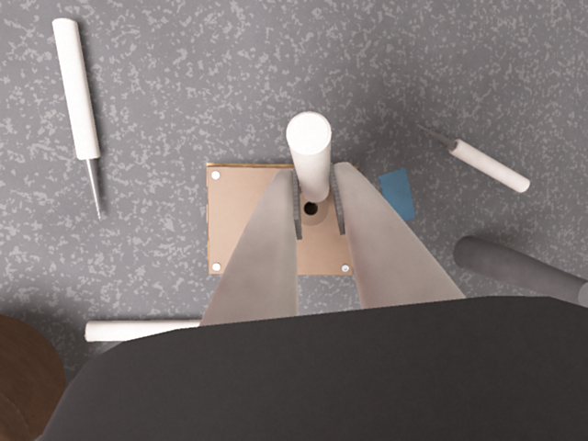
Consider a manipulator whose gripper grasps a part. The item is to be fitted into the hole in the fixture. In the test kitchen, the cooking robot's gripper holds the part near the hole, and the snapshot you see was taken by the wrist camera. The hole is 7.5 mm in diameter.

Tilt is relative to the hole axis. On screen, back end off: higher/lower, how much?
Higher, 17°
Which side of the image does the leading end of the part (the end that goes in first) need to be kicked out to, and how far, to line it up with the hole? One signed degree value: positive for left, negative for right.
6°
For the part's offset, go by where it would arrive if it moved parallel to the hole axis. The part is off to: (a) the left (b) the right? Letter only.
b
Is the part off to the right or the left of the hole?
It's off to the right.
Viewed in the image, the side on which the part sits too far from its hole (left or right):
Right
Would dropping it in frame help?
Yes
